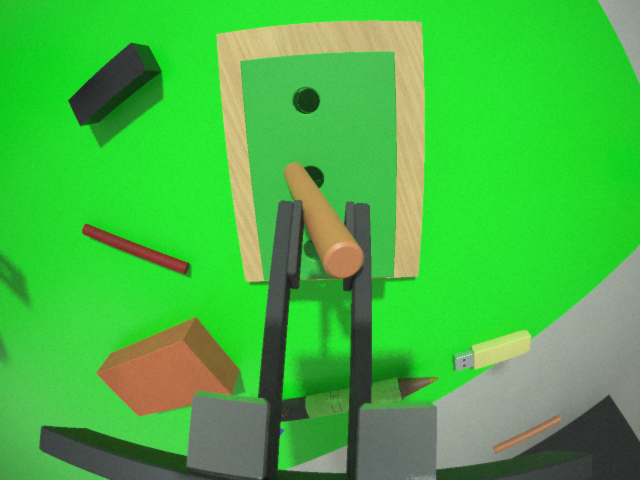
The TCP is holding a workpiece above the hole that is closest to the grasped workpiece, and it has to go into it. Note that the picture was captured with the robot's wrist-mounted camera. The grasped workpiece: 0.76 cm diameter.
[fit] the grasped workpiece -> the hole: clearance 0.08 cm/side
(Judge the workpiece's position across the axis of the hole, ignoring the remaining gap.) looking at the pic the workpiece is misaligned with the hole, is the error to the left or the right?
to the left

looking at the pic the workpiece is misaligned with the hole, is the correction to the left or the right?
to the right

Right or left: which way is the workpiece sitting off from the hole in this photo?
left

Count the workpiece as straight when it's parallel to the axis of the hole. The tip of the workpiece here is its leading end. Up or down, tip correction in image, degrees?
Down 2°

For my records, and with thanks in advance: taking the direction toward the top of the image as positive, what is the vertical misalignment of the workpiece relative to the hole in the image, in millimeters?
+2.7 mm

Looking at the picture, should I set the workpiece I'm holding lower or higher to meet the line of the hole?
lower

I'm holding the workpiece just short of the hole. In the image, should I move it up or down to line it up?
down

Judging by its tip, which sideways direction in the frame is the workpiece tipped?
Left

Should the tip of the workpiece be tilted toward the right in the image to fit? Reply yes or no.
yes

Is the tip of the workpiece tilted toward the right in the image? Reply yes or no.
no
